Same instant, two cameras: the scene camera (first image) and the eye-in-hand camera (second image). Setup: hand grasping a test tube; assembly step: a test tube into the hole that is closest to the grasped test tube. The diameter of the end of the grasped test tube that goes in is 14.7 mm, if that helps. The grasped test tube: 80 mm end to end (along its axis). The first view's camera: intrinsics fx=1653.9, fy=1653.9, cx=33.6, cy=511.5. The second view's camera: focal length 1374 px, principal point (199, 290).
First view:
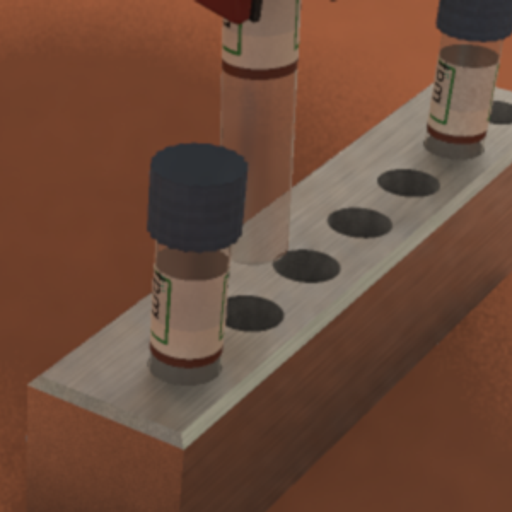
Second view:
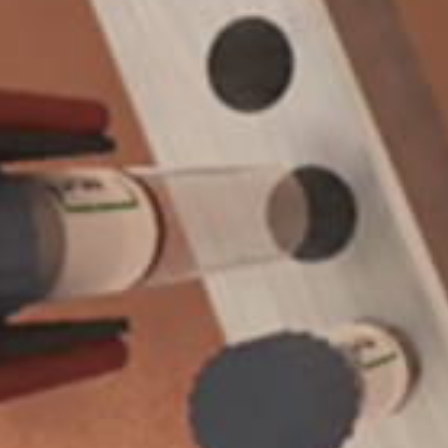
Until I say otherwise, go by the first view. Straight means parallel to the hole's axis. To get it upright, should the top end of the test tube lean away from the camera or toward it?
toward
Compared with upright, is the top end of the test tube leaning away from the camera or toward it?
away
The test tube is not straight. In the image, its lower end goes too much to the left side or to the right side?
right
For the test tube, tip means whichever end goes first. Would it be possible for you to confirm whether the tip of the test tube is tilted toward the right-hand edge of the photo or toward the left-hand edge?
It is tilted toward the right-hand edge.
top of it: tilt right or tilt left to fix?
right
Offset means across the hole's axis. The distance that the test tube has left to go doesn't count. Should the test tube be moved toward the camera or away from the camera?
toward the camera
